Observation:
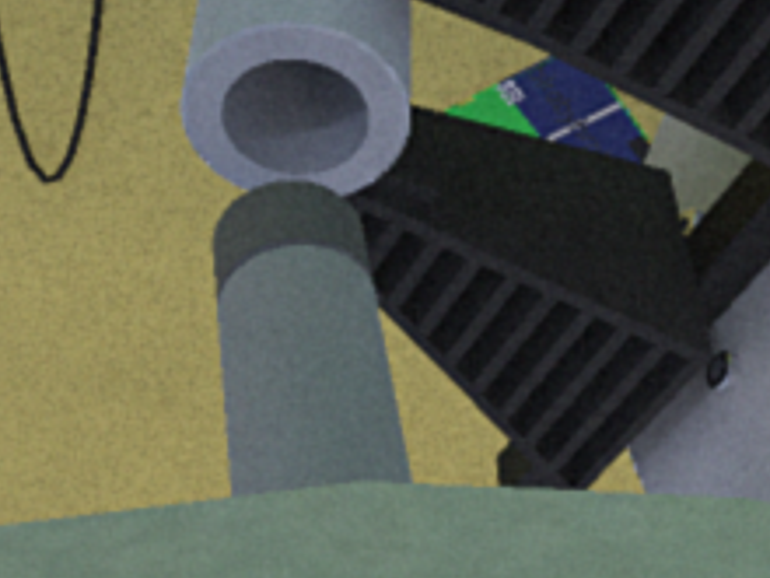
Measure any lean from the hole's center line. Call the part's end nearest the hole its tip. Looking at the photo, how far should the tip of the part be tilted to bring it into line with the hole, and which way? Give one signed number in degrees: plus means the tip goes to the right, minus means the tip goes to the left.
8°
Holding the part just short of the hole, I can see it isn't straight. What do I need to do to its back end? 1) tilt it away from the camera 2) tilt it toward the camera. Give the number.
1
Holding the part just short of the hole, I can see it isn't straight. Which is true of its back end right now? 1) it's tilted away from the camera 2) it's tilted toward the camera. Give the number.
2
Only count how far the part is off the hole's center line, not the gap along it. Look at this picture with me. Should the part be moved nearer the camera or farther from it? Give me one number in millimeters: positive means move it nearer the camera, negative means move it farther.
+3.5 mm
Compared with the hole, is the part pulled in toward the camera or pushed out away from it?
Pushed out
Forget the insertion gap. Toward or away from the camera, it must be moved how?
Toward the camera
